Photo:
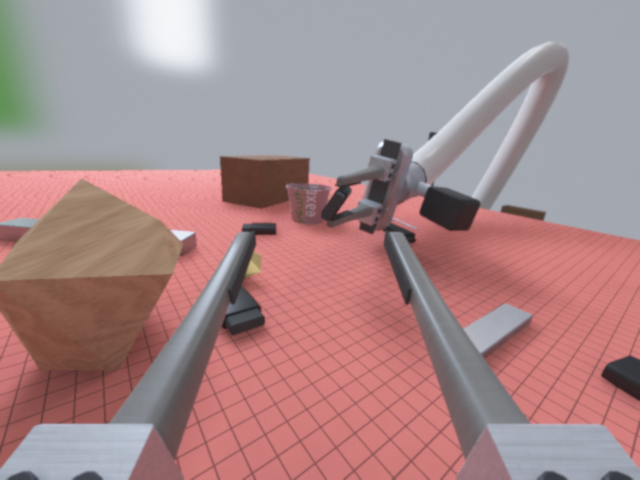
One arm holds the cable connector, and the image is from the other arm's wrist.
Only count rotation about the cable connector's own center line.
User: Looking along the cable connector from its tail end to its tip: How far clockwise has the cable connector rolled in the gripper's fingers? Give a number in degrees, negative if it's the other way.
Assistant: -21

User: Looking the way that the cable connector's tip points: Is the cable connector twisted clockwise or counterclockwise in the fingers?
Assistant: Counterclockwise

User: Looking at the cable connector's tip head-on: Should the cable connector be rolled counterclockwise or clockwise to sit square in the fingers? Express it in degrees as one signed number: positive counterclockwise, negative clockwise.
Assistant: 21

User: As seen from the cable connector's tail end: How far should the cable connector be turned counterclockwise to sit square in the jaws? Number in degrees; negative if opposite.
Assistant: -21
